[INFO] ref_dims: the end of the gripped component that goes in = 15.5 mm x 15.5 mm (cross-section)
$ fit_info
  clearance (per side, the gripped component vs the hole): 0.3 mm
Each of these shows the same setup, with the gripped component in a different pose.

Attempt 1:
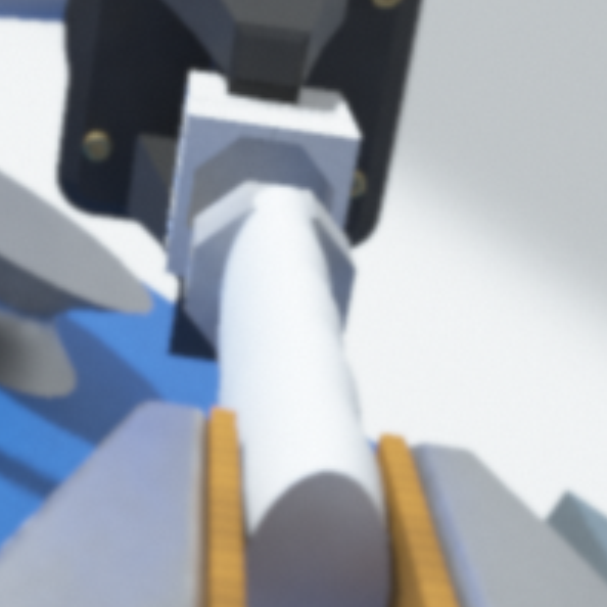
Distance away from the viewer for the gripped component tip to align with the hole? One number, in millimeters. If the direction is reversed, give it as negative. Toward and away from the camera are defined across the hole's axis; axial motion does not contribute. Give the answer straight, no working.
0.0
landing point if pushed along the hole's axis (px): (260, 207)

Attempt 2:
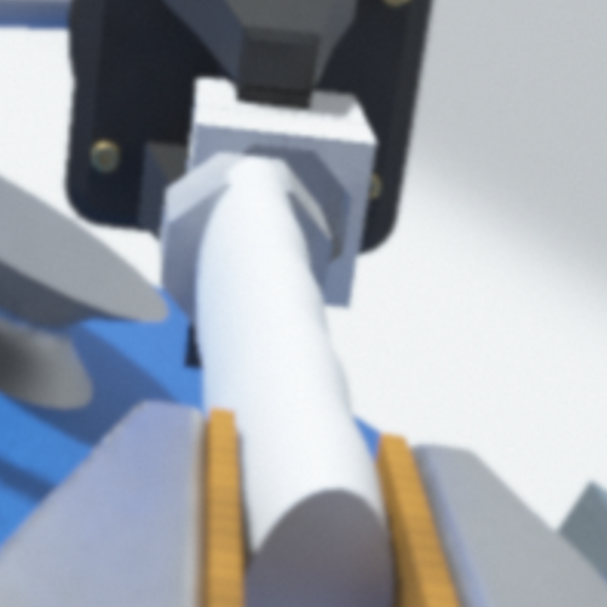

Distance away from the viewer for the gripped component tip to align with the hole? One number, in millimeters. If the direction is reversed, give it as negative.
3.4
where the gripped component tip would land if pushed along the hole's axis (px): (236, 192)

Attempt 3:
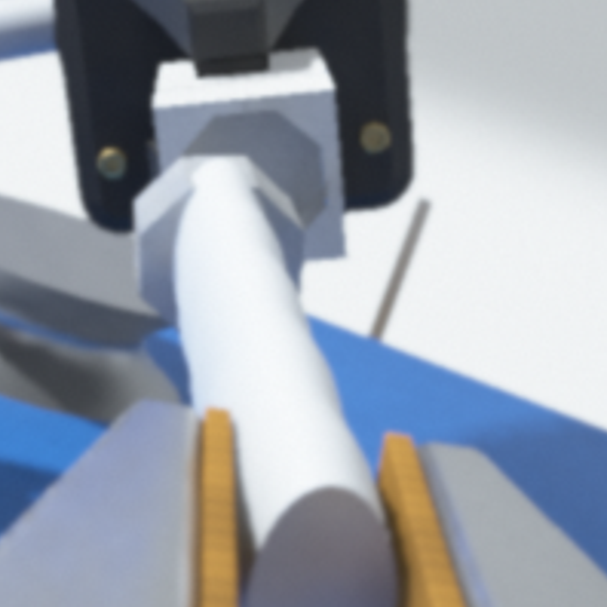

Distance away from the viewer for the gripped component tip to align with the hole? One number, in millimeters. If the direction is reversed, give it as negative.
-0.8
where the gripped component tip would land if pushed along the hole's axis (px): (210, 192)
